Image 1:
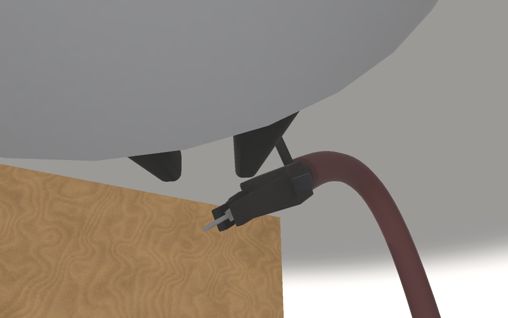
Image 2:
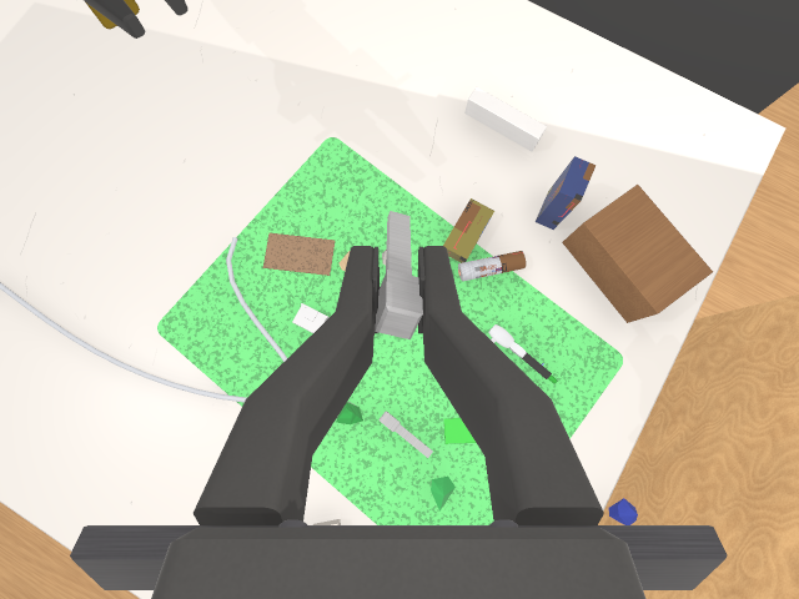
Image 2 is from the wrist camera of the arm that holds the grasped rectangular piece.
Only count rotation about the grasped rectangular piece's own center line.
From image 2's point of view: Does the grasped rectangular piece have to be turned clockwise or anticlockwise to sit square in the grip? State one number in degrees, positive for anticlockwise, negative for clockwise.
18
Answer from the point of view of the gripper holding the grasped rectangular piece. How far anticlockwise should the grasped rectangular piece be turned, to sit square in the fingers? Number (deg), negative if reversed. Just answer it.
18
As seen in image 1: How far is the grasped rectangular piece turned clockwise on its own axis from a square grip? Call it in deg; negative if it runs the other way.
-18
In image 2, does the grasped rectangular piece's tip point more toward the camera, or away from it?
away
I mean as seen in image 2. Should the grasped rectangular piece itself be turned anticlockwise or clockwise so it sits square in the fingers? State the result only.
anticlockwise
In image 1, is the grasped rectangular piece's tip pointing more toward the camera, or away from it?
toward
